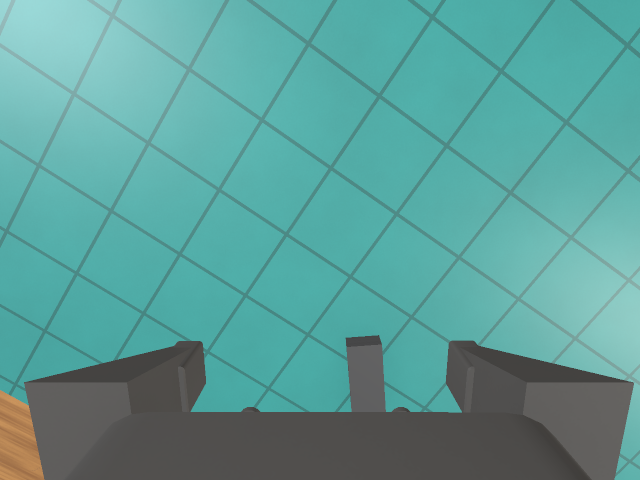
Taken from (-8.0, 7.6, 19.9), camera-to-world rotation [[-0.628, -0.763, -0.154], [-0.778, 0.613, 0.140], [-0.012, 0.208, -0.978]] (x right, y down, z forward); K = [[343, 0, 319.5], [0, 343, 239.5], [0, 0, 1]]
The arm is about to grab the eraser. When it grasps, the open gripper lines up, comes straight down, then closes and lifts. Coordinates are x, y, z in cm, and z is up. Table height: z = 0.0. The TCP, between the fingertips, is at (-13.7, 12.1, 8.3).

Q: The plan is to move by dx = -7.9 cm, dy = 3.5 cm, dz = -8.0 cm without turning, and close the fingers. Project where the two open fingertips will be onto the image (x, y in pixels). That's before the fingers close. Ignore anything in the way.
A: (289, 410) and (428, 410)

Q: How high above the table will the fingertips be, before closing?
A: 0.3 cm

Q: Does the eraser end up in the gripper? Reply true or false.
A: true

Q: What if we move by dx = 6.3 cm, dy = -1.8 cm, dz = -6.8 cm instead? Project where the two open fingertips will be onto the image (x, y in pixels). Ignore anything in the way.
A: (192, 189) and (362, 188)

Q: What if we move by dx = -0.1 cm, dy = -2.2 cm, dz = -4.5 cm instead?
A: (269, 289) and (452, 288)
